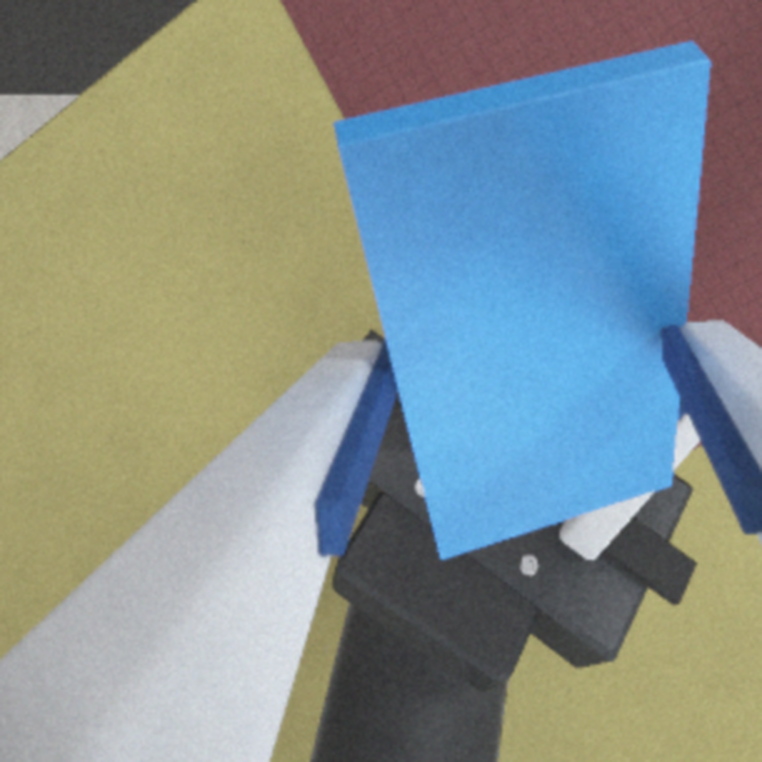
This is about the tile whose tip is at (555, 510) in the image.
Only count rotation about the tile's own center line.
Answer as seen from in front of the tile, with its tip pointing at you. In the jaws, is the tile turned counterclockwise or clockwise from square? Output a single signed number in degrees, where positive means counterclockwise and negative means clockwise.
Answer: -15
